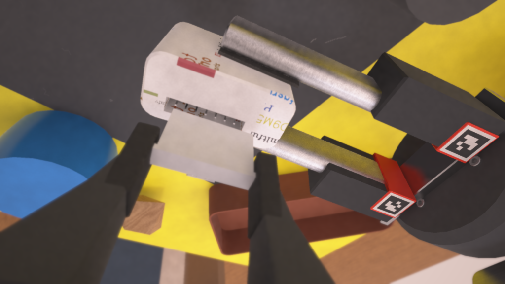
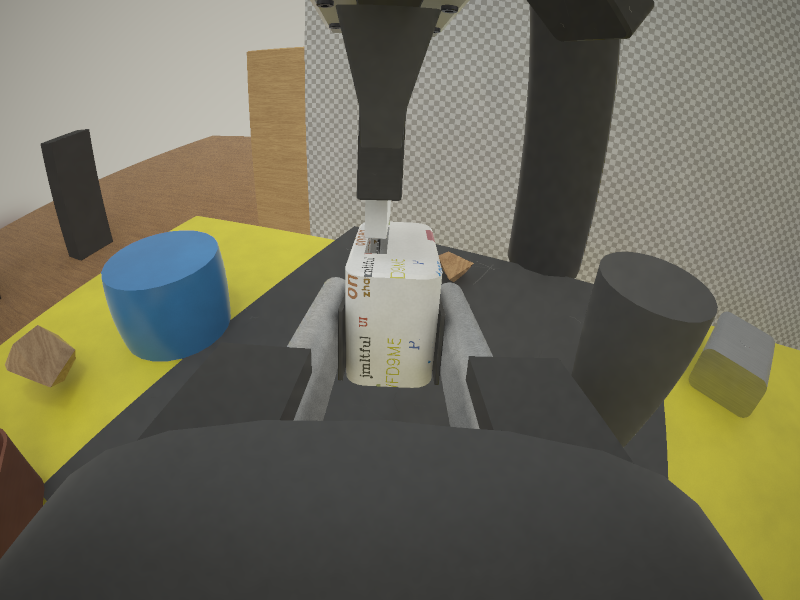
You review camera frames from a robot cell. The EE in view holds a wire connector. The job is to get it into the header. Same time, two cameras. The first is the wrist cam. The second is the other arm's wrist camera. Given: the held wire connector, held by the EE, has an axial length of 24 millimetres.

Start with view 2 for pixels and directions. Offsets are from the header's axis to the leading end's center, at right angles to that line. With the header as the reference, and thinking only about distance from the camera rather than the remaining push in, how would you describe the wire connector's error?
Closer to the camera than the target
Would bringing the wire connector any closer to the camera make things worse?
Yes
